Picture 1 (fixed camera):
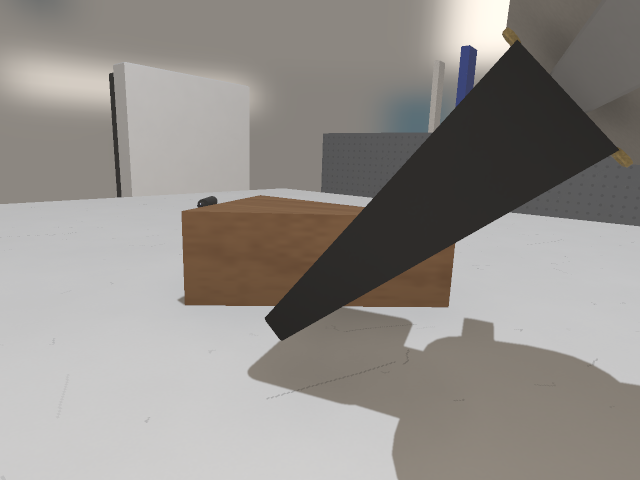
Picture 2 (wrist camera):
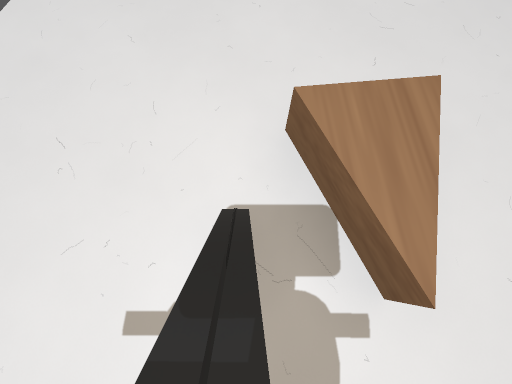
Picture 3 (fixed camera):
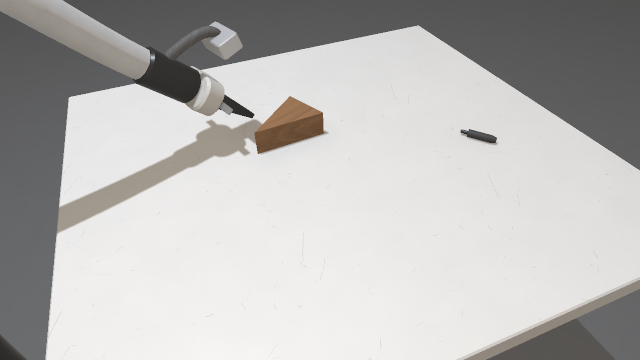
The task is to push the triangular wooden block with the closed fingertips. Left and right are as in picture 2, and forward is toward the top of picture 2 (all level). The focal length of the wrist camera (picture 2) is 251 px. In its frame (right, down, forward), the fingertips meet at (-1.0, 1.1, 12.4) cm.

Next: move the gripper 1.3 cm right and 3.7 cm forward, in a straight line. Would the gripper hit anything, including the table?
No.

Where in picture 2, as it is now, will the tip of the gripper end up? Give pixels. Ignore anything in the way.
(262, 147)

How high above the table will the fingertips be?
1.4 cm

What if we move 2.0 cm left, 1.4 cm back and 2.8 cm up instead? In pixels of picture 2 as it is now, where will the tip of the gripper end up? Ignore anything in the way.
(177, 232)
